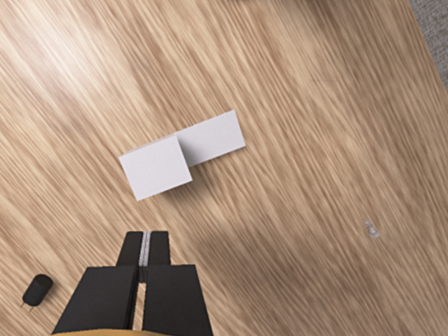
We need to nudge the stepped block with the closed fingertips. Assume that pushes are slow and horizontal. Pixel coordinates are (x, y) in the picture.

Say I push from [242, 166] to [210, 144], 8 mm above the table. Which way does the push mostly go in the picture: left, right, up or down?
left

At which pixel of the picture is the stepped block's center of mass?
[167, 158]

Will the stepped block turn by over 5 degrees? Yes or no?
Yes
